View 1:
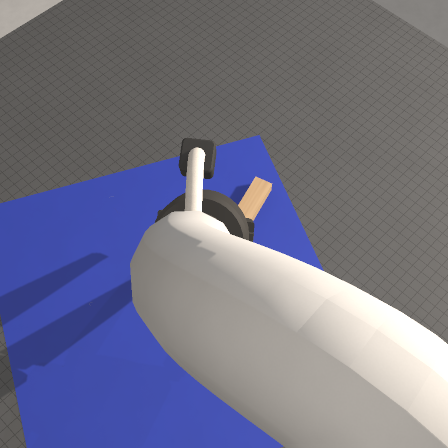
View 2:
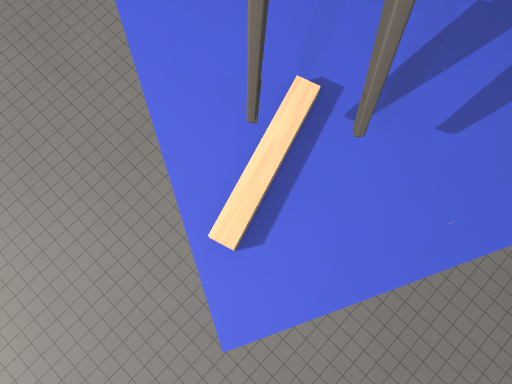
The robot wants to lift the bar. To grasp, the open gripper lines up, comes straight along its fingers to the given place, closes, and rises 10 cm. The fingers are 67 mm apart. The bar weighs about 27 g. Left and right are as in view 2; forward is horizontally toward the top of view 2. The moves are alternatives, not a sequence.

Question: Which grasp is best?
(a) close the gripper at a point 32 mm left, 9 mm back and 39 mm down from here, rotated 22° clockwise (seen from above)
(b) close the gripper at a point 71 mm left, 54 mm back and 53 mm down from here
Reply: (a)

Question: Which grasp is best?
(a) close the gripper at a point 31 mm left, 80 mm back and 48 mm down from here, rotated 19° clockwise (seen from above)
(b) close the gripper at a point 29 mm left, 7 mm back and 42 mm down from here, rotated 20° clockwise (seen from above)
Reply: (b)

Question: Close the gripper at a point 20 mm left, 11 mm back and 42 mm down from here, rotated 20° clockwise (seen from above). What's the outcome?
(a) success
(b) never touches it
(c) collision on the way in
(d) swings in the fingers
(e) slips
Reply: a

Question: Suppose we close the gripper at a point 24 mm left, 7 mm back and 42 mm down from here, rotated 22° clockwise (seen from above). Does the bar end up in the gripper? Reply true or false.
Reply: true

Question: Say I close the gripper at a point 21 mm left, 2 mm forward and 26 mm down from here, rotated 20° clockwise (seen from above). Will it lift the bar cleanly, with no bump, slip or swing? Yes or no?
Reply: No

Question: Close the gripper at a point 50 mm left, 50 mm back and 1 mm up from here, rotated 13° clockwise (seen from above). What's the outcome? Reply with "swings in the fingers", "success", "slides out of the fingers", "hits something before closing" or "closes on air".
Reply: closes on air

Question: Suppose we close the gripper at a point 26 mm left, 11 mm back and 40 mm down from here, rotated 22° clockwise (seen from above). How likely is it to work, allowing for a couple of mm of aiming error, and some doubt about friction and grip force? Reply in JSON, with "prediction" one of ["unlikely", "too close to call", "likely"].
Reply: {"prediction": "likely"}

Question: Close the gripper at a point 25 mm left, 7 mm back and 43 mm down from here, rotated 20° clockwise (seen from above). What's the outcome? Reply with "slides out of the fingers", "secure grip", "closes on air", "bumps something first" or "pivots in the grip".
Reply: secure grip
